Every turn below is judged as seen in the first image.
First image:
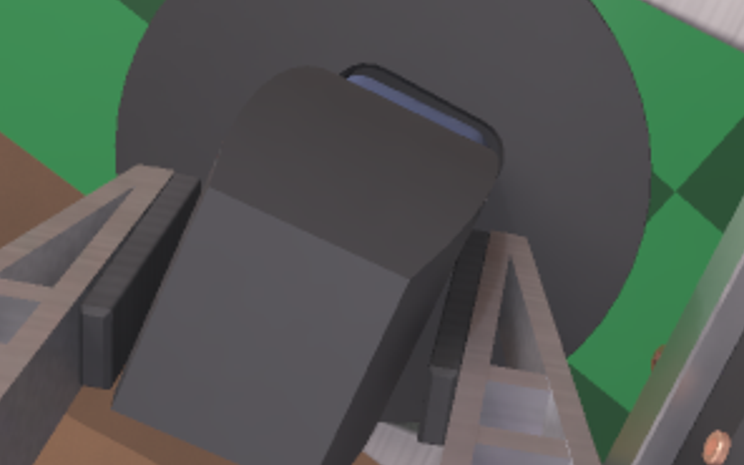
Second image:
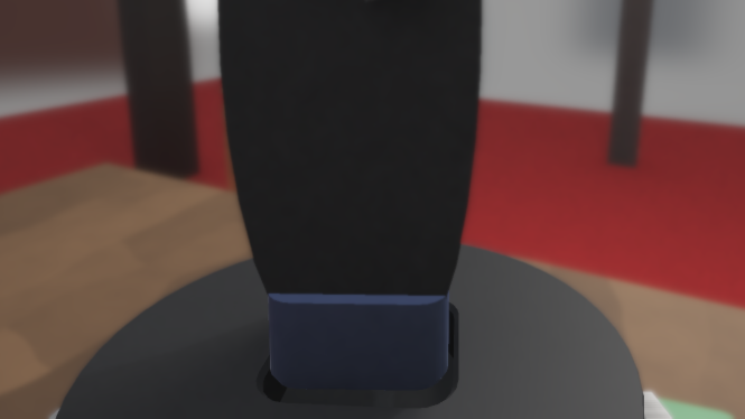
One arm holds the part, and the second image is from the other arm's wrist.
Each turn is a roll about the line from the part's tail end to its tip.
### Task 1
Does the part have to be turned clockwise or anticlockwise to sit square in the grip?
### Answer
anticlockwise
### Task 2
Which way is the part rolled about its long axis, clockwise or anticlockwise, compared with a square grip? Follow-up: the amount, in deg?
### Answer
clockwise, 15 deg
